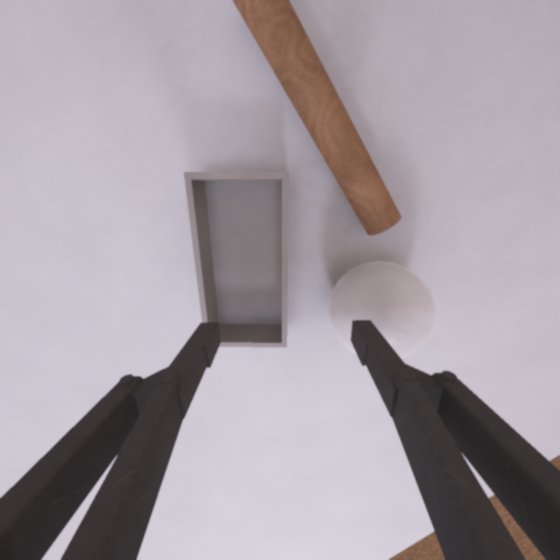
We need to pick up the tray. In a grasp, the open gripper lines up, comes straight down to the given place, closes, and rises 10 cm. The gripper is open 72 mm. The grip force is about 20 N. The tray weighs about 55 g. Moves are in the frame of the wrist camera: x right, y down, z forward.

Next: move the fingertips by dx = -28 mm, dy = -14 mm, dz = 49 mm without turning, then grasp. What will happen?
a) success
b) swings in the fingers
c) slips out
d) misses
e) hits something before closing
a
